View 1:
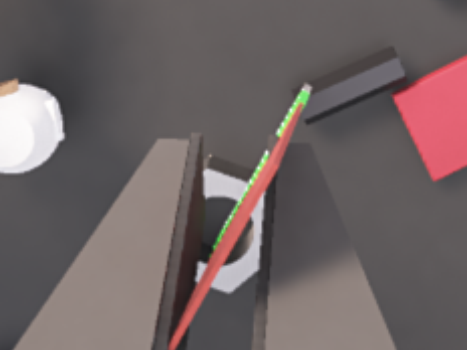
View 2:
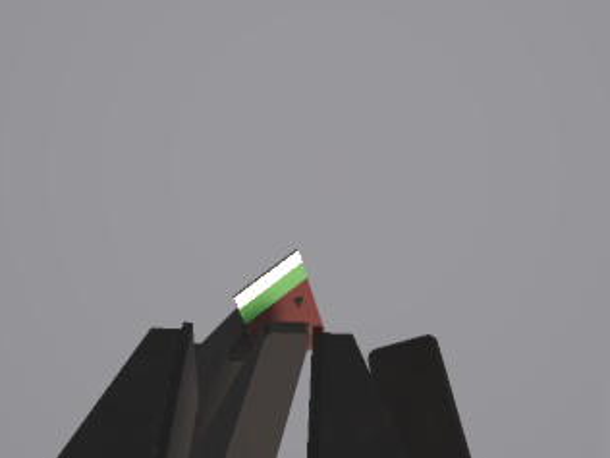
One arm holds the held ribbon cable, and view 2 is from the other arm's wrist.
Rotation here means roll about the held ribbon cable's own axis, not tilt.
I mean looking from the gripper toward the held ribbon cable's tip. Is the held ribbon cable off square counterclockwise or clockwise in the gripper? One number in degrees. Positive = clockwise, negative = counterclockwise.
27.7

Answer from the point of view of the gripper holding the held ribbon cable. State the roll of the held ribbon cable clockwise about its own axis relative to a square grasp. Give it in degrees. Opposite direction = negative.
27.7

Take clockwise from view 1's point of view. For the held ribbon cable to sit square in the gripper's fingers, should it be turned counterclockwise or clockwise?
Counterclockwise
